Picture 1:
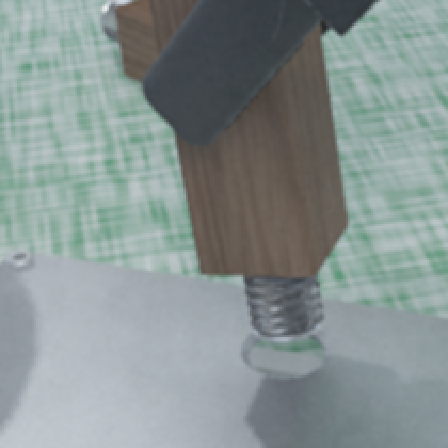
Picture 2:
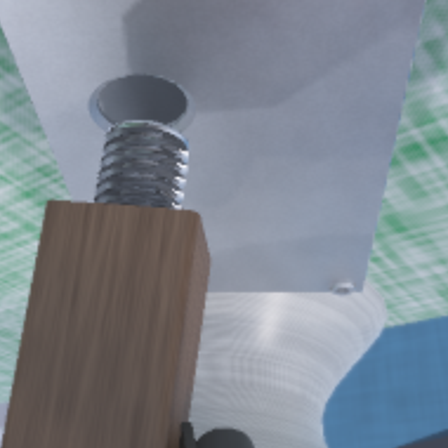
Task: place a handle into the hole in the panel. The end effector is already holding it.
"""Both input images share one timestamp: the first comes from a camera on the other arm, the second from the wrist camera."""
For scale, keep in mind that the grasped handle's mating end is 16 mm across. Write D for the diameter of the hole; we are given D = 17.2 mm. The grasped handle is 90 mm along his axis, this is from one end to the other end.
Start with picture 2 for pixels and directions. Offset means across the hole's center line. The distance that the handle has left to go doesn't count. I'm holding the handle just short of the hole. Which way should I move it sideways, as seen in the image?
Left.
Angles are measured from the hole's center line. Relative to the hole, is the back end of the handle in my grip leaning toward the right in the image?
No
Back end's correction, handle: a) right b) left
a
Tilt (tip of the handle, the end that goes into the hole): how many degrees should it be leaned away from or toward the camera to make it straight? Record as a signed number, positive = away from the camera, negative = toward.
10°
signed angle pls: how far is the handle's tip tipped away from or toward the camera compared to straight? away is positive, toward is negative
-10°
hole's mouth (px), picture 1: [286, 348]
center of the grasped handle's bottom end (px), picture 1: [288, 325]
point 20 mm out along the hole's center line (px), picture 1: [283, 274]
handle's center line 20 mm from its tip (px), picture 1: [274, 240]
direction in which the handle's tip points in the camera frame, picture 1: [0.16, 0.82, 0.55]
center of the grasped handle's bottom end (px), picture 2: [148, 139]
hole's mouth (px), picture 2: [141, 110]
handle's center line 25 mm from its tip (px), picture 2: [126, 270]
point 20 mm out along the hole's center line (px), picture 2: [135, 199]
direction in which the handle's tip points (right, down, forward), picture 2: [0.17, -0.92, 0.35]
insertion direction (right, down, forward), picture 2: [0.09, -0.86, 0.51]
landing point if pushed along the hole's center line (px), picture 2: [150, 104]
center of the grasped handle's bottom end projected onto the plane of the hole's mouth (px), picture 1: [289, 354]
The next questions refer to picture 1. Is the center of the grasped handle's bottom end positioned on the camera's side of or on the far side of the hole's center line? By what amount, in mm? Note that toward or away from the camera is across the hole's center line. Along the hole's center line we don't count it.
2.2 mm to the camera's side
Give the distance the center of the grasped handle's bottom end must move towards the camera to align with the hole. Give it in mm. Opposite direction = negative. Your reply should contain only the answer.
-2.2
